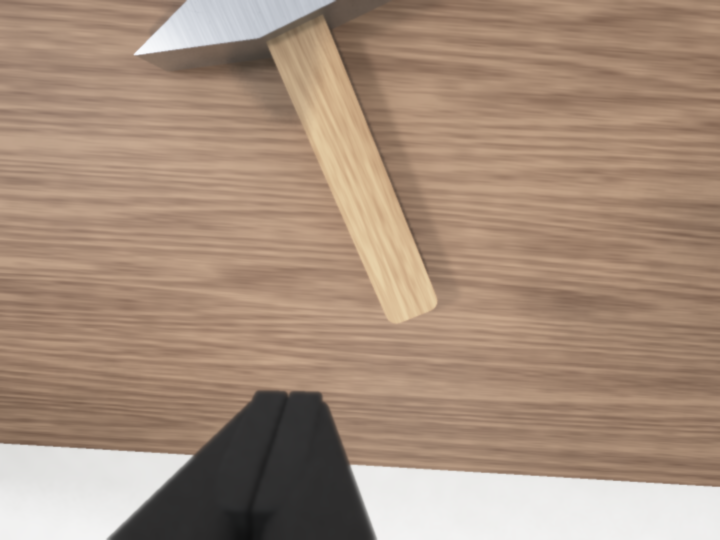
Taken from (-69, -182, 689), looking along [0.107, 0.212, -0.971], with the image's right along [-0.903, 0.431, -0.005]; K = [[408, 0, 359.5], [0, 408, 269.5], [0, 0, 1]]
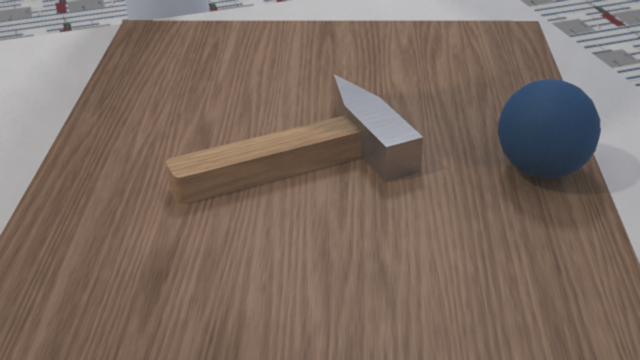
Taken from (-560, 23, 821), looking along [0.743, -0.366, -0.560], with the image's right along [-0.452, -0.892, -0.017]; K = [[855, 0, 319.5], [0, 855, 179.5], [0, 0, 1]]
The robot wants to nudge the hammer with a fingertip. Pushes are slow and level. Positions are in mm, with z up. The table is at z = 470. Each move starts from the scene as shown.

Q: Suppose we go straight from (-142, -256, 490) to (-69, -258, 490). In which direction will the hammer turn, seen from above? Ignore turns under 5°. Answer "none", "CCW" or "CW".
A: none

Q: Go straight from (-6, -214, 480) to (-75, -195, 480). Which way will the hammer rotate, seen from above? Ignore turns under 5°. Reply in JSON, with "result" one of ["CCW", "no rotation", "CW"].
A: {"result": "CCW"}

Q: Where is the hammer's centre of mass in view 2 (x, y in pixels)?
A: (365, 131)

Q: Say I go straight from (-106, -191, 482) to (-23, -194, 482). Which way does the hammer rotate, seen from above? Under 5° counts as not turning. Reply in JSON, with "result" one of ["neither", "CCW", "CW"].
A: {"result": "CW"}

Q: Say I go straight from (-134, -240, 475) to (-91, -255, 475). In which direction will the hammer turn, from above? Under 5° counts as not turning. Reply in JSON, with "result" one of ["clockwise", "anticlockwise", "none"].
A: {"result": "anticlockwise"}

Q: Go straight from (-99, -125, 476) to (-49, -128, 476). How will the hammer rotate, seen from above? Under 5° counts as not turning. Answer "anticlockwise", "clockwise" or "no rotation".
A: clockwise

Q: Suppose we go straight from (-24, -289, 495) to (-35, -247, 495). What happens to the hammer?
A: It slides, and turns counterclockwise by about 30° (seen from above).

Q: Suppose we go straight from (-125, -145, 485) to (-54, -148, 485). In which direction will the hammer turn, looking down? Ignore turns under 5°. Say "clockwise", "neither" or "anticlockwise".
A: clockwise

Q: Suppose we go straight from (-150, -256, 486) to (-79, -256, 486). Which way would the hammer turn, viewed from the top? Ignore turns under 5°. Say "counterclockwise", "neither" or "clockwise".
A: neither

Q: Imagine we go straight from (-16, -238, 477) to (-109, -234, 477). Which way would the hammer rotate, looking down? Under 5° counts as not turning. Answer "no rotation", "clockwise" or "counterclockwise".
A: counterclockwise

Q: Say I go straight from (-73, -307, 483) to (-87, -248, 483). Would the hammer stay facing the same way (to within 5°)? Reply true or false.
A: false

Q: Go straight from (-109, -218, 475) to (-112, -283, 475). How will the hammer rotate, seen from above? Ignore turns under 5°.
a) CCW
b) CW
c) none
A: a
